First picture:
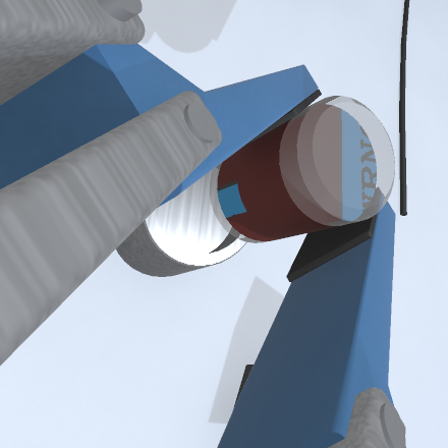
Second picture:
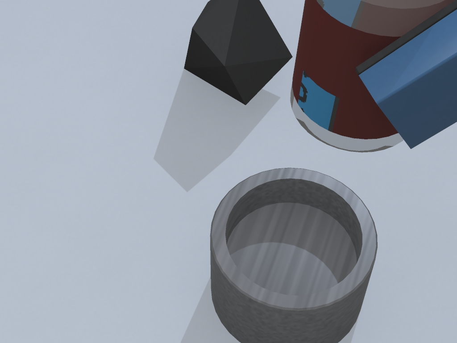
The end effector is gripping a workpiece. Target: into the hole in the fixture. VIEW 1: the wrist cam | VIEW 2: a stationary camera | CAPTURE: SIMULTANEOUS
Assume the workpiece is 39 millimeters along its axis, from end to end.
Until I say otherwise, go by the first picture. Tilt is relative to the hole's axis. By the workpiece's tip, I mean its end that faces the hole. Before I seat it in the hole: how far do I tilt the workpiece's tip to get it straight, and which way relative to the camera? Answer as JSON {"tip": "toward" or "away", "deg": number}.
{"tip": "toward", "deg": 3}
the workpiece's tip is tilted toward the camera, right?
no
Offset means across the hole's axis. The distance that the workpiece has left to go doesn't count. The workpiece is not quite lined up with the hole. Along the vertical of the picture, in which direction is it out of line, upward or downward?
Downward
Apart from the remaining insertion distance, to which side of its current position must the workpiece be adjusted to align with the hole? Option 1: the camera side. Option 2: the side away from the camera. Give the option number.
2
